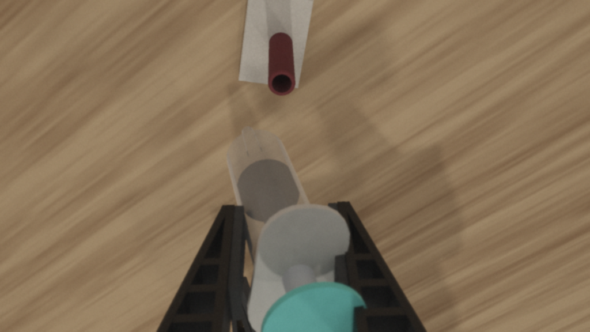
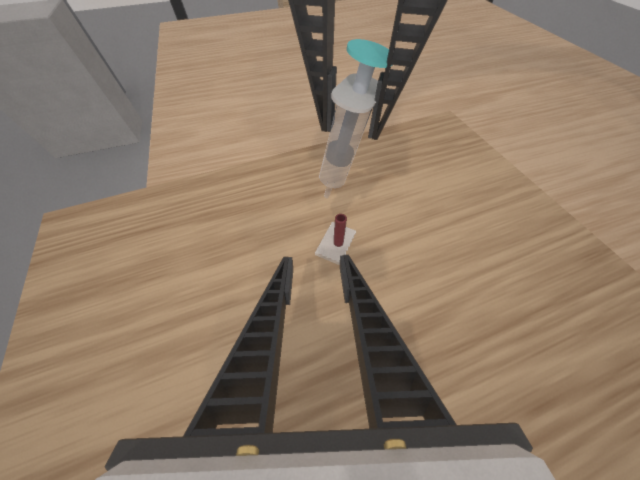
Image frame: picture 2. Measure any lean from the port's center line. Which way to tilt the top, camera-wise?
Toward the camera.

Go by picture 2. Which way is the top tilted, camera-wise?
Away from the camera.

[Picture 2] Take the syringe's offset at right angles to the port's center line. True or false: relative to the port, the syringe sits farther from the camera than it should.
False

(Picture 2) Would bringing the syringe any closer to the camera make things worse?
Yes

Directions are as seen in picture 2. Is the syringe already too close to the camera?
Yes

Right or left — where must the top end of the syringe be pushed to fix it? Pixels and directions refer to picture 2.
It must be pushed to the left.

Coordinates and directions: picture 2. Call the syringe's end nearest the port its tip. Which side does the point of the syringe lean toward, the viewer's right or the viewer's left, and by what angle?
The viewer's left, 11°

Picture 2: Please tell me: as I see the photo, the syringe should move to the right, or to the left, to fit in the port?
To the right

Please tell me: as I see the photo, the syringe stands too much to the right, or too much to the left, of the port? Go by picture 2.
Too much to the left
